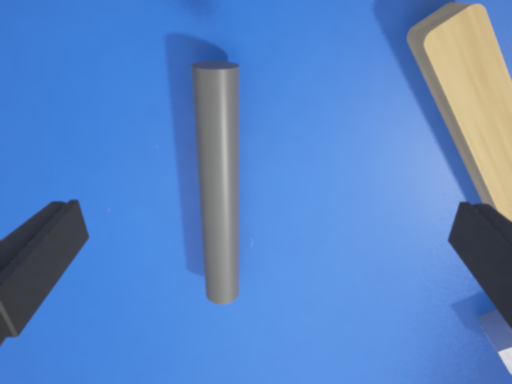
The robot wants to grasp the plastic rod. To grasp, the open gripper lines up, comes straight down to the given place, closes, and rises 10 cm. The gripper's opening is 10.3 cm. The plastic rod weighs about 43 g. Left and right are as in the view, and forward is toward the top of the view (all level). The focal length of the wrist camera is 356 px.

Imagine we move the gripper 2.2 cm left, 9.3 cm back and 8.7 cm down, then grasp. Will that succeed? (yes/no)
yes
